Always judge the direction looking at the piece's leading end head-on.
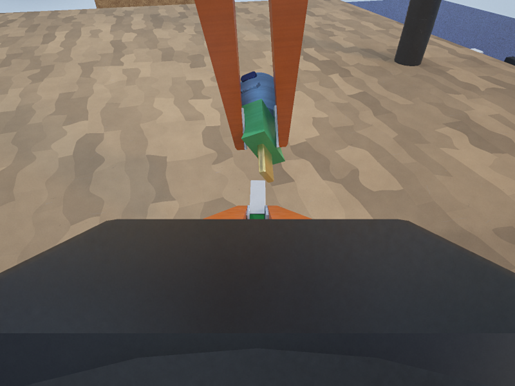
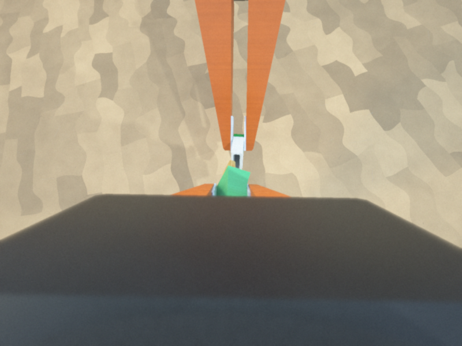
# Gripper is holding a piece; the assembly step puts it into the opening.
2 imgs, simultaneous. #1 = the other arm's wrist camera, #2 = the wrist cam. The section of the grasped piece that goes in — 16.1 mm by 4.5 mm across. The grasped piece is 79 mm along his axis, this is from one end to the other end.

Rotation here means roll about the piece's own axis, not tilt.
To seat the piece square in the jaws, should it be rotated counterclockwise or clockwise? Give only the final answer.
Clockwise
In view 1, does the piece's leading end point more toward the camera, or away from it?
Toward
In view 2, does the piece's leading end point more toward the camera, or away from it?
Away
